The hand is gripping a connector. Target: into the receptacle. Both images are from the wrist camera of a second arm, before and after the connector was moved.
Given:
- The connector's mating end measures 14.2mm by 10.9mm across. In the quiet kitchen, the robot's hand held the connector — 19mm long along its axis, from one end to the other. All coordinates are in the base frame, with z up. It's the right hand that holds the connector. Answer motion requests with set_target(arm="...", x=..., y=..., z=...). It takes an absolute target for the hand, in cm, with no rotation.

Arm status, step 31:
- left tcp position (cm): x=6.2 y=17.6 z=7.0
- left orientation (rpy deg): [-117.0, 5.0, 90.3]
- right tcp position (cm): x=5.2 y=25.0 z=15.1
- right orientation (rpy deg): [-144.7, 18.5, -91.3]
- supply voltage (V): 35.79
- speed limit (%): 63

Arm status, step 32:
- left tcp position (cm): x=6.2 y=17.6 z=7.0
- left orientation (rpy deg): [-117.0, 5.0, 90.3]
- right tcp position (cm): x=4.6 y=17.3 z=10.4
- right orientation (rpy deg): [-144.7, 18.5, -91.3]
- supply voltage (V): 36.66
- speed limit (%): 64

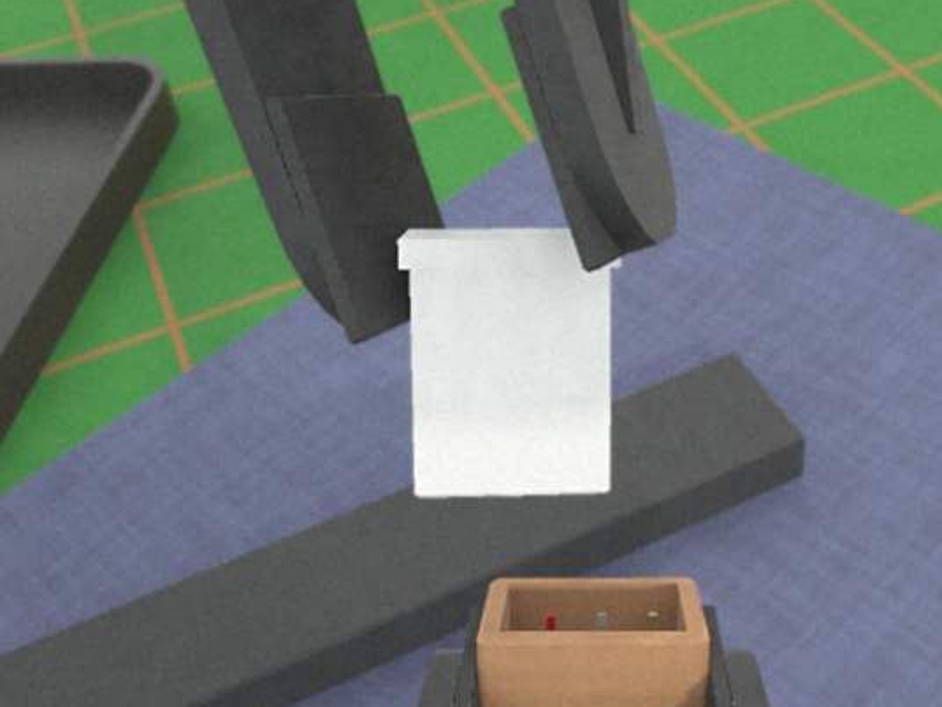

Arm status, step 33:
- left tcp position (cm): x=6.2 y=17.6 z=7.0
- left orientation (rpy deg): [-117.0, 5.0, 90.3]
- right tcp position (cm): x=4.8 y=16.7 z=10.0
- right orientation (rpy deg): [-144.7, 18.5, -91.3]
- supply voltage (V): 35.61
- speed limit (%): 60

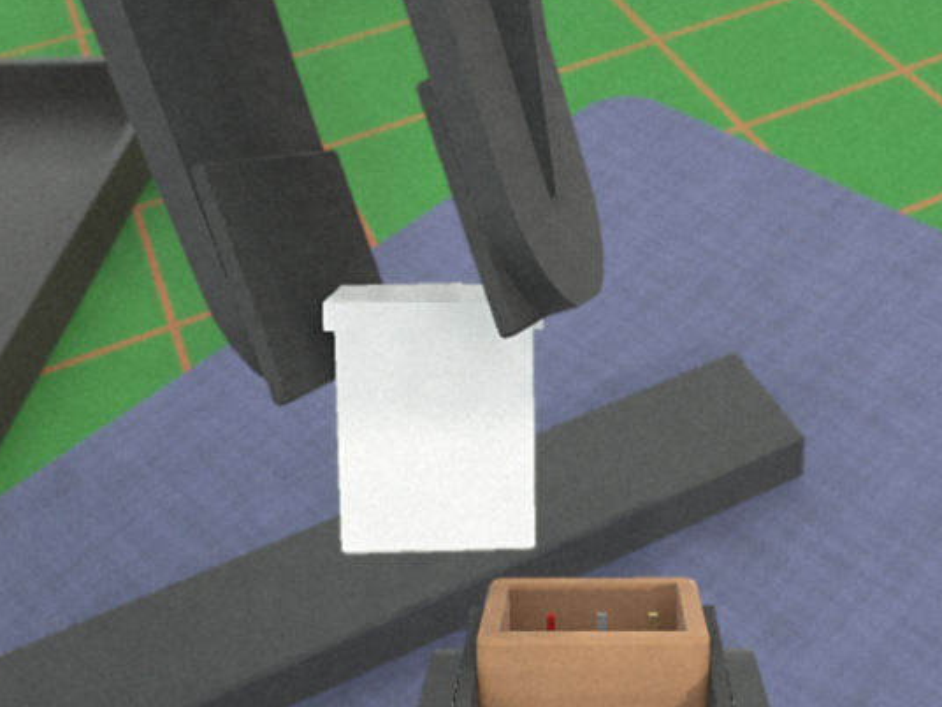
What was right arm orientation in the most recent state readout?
[-144.7, 18.5, -91.3]

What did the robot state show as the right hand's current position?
x=4.8 y=16.7 z=10.0

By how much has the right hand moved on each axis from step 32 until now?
x=0.2 y=-0.6 z=-0.4

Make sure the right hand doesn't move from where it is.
set_target(arm="right", x=4.8, y=16.7, z=10.0)
